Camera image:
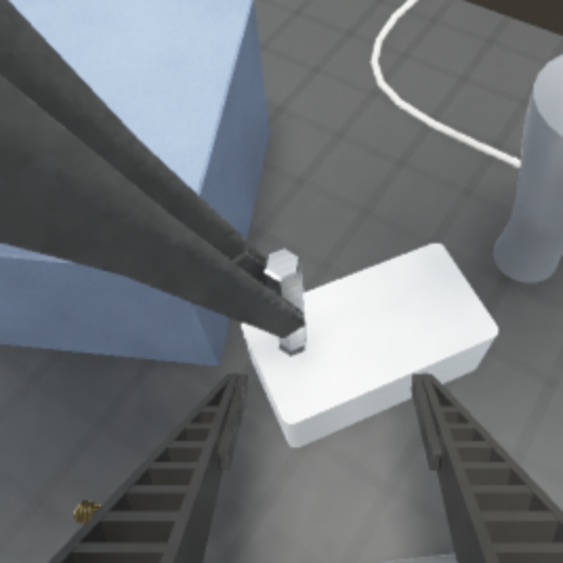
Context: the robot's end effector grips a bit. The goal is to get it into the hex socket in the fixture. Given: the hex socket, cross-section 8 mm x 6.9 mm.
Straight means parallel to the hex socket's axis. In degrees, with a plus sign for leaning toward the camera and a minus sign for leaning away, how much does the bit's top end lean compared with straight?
+2.2°
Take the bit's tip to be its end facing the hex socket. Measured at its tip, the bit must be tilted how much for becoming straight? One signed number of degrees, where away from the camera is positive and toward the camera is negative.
-2.2°
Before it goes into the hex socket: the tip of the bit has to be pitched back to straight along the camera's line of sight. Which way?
Toward the lens
